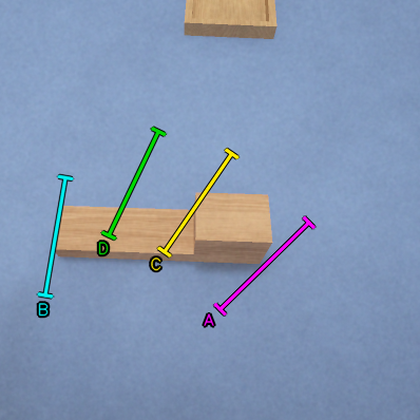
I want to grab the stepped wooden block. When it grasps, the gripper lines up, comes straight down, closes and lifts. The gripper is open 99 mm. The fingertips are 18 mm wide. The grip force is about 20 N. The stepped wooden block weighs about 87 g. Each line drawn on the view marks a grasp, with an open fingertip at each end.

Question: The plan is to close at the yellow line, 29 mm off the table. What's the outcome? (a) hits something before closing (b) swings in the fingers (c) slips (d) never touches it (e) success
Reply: c
